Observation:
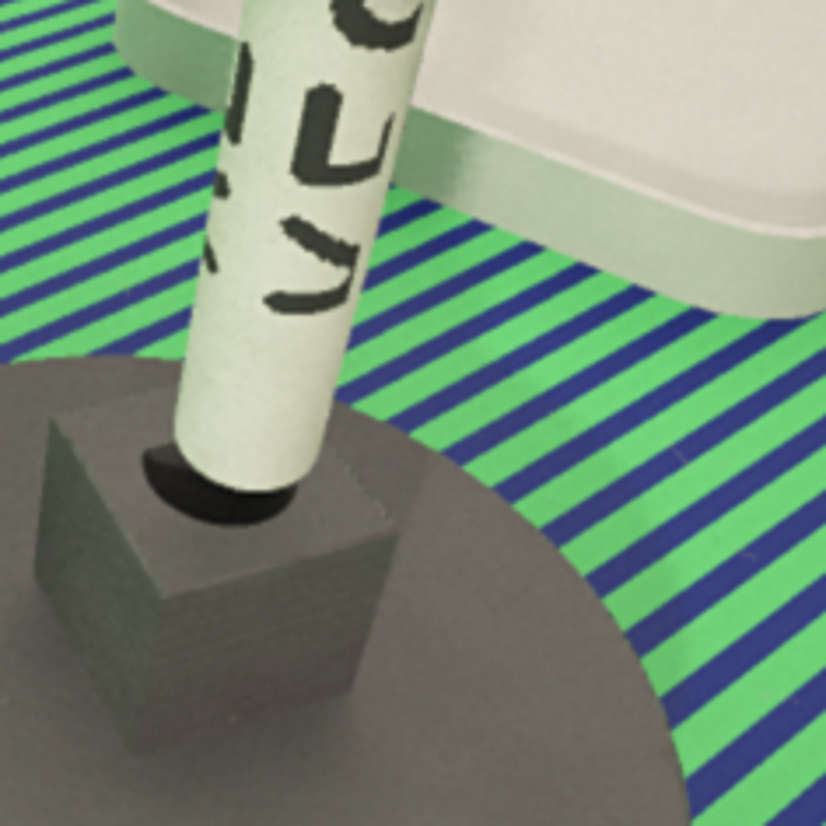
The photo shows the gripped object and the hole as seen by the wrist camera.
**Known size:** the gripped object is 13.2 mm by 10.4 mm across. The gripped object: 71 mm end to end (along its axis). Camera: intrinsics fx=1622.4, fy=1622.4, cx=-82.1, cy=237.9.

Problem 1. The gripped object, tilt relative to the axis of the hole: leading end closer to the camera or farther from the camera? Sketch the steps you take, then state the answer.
If it were straight, the gripped object would be seen about 47° from end-on
It's seen about 41° from end-on
Its back end leans 47 - 41 = 6° closer to the camera, so its leading end points farther from the camera
Answer: Farther

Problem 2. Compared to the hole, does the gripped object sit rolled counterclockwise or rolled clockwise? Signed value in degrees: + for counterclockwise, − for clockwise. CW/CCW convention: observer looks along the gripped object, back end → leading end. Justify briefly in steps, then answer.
Across its leading end, its midline runs from (184, 439) to (306, 439)
Matched to the hole, that would run from (190, 455) to (298, 423)
So it's rolled about 20° clockwise
Answer: -20

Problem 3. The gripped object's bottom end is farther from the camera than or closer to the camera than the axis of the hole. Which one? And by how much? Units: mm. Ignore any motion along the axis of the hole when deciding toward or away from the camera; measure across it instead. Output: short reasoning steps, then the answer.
Leading end at (245, 439), hole at (219, 468)
Gap along the axis ≈ 7.7 mm
Pushed straight in, it lands at (232, 497)
Its miss has a component of 25.1 px closer to the camera
Scale that way ≈ 7.31 px/mm
Offset = 25.1 / 7.31 = 3.4 mm
Answer: 3.4 mm closer

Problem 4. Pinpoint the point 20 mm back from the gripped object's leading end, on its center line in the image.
(277, 285)

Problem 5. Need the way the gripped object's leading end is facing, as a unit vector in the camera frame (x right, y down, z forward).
[0.00, 0.73, 0.68]

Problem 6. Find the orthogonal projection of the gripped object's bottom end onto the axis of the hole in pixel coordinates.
(231, 410)

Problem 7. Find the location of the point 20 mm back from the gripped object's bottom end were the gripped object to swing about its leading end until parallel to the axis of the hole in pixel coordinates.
(281, 269)
